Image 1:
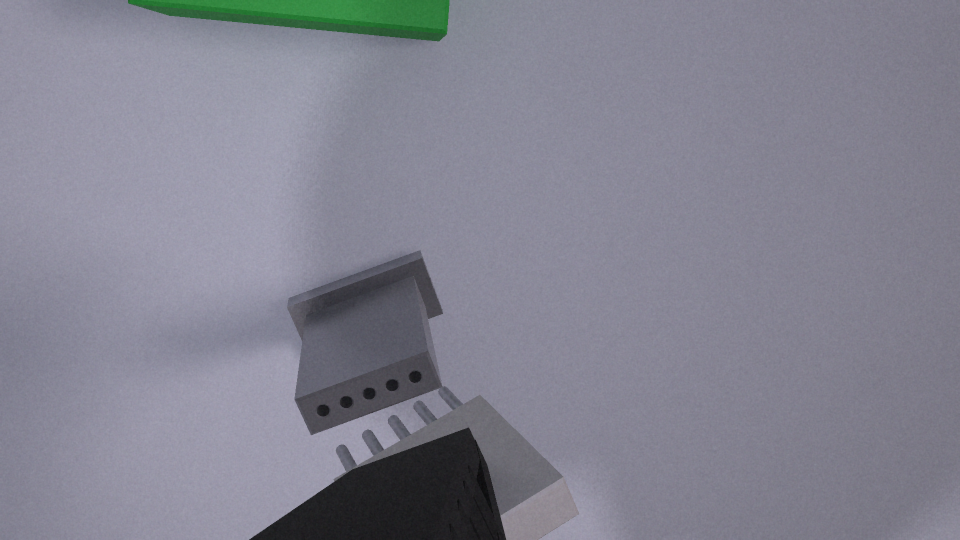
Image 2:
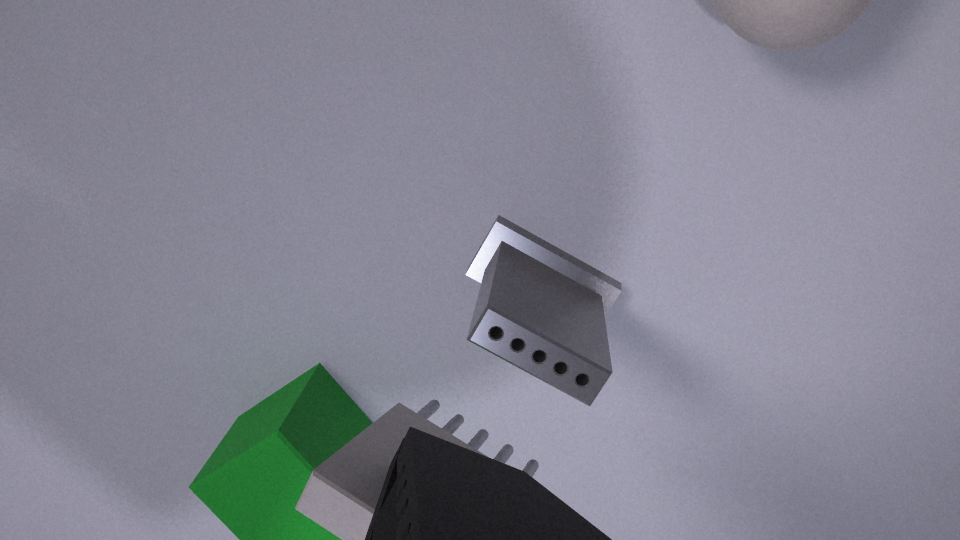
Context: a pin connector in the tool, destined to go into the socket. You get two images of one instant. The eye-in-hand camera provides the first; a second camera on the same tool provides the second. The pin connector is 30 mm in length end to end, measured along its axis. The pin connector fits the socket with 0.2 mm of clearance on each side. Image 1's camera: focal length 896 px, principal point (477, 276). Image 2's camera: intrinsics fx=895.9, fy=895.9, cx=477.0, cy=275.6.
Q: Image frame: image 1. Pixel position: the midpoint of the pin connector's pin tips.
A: (393, 420)

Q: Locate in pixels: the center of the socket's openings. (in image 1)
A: (369, 394)

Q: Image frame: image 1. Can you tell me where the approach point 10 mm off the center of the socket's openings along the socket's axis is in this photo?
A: (370, 428)

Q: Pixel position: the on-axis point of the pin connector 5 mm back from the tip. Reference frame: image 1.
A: (405, 437)

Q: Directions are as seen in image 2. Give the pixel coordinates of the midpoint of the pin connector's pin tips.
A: (483, 434)

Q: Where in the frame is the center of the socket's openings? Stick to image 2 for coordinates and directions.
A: (539, 357)

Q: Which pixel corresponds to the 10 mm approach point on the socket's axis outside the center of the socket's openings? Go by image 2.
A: (537, 387)

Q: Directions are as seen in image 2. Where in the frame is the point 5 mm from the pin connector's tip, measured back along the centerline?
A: (471, 448)

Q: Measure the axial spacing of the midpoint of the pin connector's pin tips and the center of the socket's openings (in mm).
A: 19.7

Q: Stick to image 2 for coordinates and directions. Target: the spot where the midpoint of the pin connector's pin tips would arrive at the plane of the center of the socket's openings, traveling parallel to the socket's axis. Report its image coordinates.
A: (494, 369)

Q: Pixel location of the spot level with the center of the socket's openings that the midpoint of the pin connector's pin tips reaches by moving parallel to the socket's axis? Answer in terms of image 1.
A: (387, 354)

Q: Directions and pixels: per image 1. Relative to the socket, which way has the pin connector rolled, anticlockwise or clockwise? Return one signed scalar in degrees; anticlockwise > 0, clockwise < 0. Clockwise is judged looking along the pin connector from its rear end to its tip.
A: 3

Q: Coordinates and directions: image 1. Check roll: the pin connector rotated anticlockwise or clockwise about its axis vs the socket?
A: Anticlockwise

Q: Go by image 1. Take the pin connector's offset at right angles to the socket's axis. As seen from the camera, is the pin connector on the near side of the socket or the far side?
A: near

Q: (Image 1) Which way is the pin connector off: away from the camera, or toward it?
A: toward

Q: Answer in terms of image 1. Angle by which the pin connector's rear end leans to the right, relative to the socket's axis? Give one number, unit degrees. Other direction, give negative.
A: 14

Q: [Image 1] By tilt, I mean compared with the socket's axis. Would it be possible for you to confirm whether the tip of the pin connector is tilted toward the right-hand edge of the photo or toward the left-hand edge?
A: It is tilted toward the left-hand edge.

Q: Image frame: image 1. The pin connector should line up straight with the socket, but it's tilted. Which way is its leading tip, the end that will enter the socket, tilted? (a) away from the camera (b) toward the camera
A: a

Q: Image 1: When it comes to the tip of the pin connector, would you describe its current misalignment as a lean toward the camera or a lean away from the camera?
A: Away
